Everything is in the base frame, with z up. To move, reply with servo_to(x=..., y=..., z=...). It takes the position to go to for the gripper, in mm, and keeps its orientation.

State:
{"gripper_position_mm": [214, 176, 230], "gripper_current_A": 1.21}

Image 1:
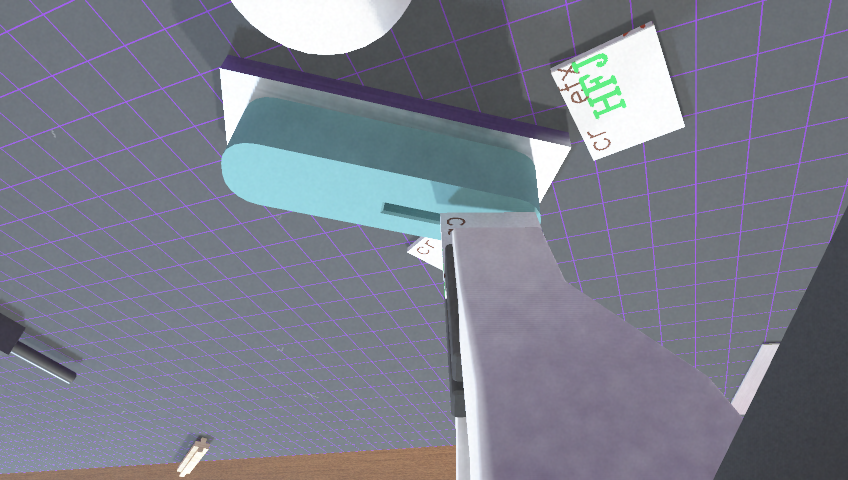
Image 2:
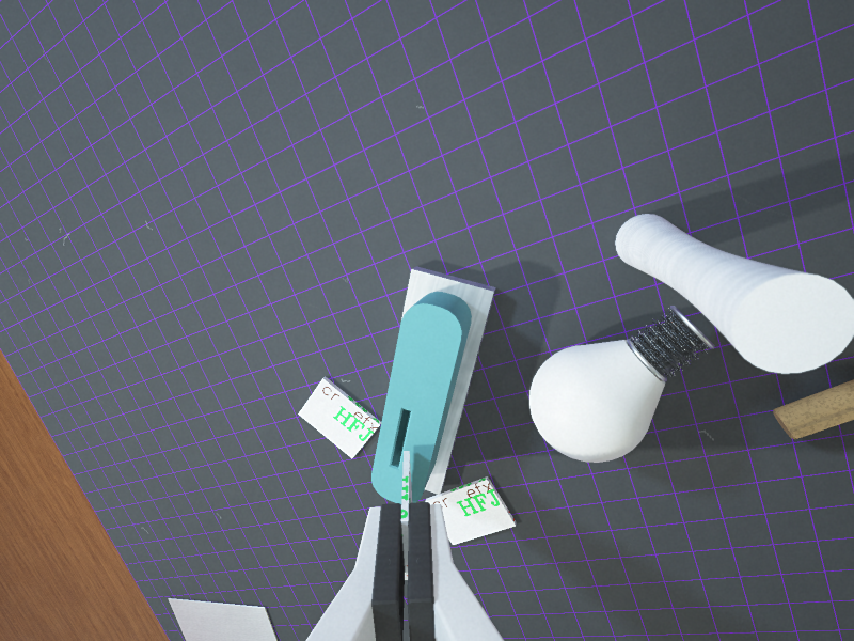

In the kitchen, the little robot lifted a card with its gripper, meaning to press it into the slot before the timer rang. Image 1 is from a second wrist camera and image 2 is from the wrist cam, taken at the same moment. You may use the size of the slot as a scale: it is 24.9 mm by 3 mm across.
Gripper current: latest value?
1.21 A
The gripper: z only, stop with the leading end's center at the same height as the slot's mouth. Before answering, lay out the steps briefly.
Now at [214, 176, 230]
Move by [0, 0, -1]
x: 214 + 0 = 214
y: 176 + 0 = 176
z: 230 - 1 = 229
Final answer: servo_to(x=214, y=176, z=229)
